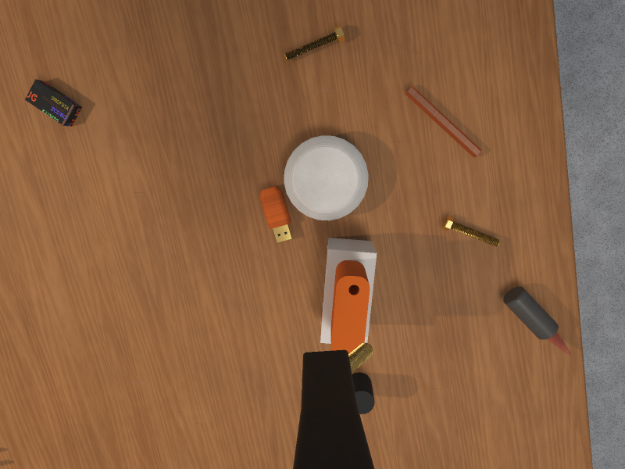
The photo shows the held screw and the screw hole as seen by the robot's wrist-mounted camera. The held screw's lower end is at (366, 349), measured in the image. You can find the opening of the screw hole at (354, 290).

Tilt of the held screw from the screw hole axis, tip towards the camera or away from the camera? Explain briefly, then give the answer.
Tip at (366, 349)
10 mm back along its center line: (357, 357)
If it were straight, that would be at (368, 361)
The difference has a component of 4.2 px towards the camera
At about 2.46 px/mm, that's 4.2 / 2.46 = 1.7 mm
Its tail end leans asin(1.7 / 10) = 10° that way, so its tip points away from the camera
=> away
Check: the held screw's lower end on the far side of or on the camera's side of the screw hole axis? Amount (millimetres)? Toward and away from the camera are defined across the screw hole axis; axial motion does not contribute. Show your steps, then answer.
Tip at (366, 349), screw hole at (354, 290)
Gap along the axis ≈ 85.2 mm
Pushed straight in, it lands at (355, 284)
Its miss has a component of 5.2 px towards the camera
Scale that way ≈ 1.61 px/mm
Offset = 5.2 / 1.61 = 3.2 mm
=> 3.2 mm to the camera's side
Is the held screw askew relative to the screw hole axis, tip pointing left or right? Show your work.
Tip at (366, 349)
10 mm back along its center line: (357, 357)
If it were straight, that would be at (368, 361)
The difference has a component of 10.7 px left
At about 2.66 px/mm, that's 10.7 / 2.66 = 4.0 mm
Its tail end leans asin(4.0 / 10) = 24° that way, so its tip points right
=> right
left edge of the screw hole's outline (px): (348, 290)
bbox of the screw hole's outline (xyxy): [348, 284, 359, 295]
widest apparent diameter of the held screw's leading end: 15 px
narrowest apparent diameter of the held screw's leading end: 13 px
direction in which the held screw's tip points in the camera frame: [0.47, -0.07, 0.88]
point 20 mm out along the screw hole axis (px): (355, 301)
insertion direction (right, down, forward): [0.05, -0.19, 0.98]
